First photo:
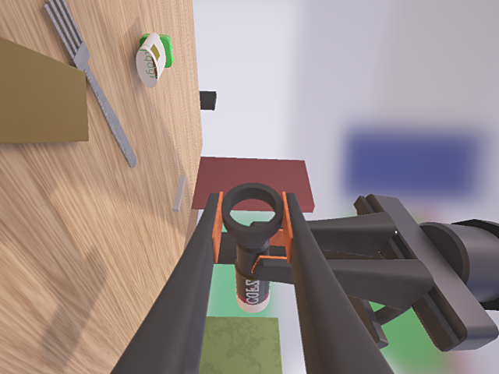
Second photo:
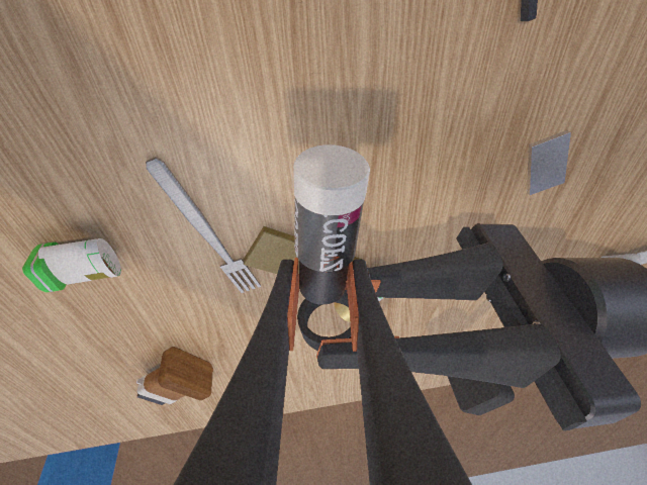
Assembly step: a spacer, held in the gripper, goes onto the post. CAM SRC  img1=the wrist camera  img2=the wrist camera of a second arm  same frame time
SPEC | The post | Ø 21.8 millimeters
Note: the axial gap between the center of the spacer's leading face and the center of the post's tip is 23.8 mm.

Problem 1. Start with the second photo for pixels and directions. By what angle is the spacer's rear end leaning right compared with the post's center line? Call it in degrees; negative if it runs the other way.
+9.9

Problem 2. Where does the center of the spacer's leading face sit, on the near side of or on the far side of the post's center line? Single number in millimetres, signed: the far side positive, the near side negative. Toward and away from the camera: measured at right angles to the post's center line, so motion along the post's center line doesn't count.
+1.7

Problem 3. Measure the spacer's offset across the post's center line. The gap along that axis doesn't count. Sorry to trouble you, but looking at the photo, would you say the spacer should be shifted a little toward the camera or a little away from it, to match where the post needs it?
toward
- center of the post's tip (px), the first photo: (253, 237)
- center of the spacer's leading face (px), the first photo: (252, 216)
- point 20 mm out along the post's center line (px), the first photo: (253, 215)
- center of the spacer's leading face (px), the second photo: (329, 313)
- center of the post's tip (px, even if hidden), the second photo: (322, 287)
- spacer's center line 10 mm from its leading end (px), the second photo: (331, 323)
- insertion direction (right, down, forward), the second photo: [0.05, -0.69, -0.73]
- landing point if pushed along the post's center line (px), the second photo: (332, 286)
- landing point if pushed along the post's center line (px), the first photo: (252, 244)
